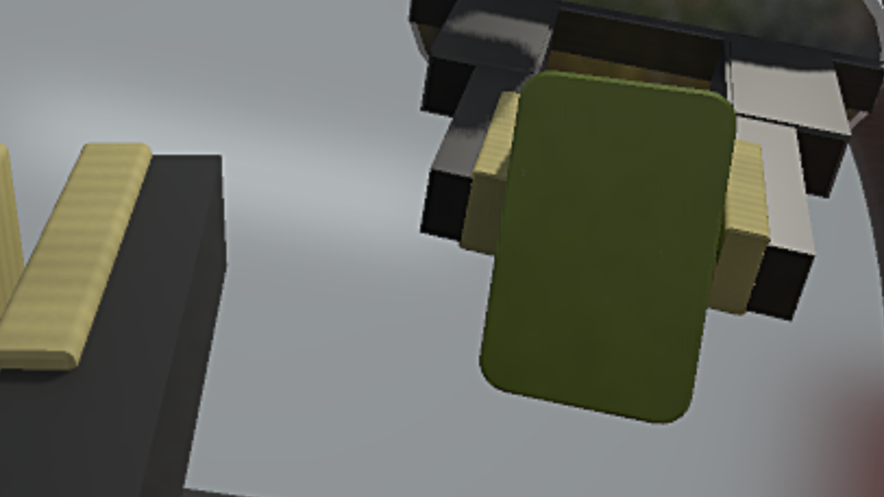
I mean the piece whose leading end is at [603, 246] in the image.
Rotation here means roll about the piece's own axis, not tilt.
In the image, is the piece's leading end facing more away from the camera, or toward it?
Toward

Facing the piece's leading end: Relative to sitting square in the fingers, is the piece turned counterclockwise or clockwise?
Counterclockwise
